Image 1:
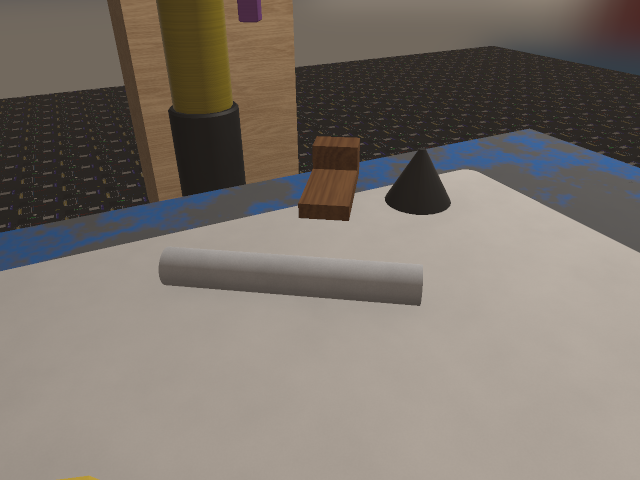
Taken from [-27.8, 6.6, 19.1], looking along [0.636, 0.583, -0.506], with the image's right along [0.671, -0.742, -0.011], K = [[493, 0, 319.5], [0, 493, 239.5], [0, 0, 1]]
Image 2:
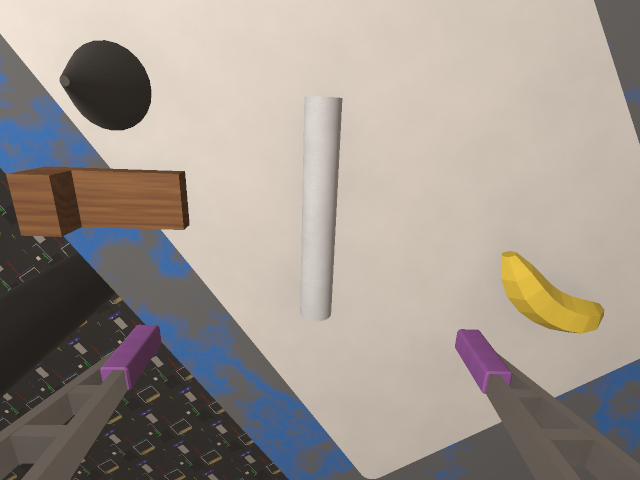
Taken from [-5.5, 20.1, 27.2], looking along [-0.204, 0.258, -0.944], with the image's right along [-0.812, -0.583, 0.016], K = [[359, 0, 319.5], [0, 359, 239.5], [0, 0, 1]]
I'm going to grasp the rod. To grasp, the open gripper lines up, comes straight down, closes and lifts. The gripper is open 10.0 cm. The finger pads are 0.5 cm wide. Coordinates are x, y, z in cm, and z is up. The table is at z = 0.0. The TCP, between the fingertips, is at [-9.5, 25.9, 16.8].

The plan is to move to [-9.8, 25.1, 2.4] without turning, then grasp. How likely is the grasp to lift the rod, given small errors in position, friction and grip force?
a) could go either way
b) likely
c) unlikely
c
